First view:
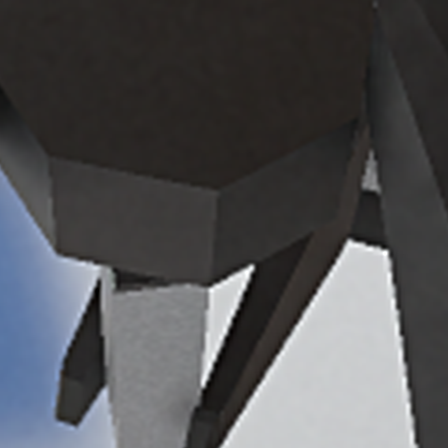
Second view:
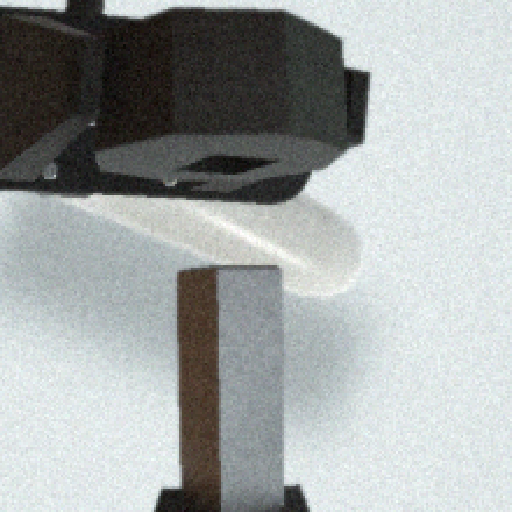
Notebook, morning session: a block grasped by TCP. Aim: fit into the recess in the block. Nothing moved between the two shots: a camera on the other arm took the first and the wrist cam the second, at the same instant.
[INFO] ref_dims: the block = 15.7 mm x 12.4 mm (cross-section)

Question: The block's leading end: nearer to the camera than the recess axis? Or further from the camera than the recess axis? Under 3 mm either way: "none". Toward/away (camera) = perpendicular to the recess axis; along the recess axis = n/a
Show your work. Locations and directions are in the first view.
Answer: The first view: tip at (151, 233), recess at (151, 154)
The second view: tip at (227, 267), recess at (226, 165)
Let g be the gap along the axis, d the offset away from the first view's camera, and s the offset to the right in the first view
s ≈ 0.1 mm
In the first view it looks 10.3 mm out along the axis: 0.57 g - 0.82 d = 10.3
In the second view it looks 17.8 mm out along the axis: 0.98 g - 0.17 d - 0.06 s = 17.8
Solving: g = 18.2 mm, d = 0.1 mm
Answer: none

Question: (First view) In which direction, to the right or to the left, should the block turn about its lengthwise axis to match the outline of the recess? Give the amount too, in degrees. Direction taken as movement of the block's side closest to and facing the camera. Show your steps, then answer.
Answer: Across its tip, its midline runs from (107, 239) to (195, 228)
Matched to the recess, that would run from (107, 239) to (195, 228)
So it's rolled about 0°
Answer: 0 degrees

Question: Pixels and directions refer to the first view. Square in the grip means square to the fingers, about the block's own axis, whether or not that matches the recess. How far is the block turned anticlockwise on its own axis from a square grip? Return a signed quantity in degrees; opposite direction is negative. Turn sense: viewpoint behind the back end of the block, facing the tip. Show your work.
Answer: Across its tip, its midline runs from (107, 239) to (195, 228)
Square in the fingers, that would run from (110, 220) to (193, 246)
So it's rolled about 29° clockwise
Answer: -29

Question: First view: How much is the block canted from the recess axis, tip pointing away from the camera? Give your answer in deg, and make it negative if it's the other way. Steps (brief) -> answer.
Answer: Tip at (151, 233)
50 mm back along its center line: (150, 393)
If it were straight, that would be at (149, 393)
The difference has a component of 0.6 px nearer to the camera
At about 5.53 px/mm, that's 0.6 / 5.53 = 0.1 mm
Its back end leans asin(0.1 / 50) = 0° that way
Answer: 0

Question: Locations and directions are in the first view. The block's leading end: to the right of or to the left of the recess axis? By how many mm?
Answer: 0.1 mm right
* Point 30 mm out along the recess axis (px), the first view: (150, 279)
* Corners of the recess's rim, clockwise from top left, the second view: (172, 170), (215, 154), (282, 160), (235, 174)
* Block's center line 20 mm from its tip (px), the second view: (229, 382)
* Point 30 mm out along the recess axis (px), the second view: (229, 336)
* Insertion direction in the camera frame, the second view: [-0.02, -1.00, -0.03]
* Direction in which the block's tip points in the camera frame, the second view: [-0.02, -1.00, -0.03]
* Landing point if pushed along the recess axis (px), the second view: (225, 165)
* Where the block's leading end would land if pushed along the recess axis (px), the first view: (152, 153)
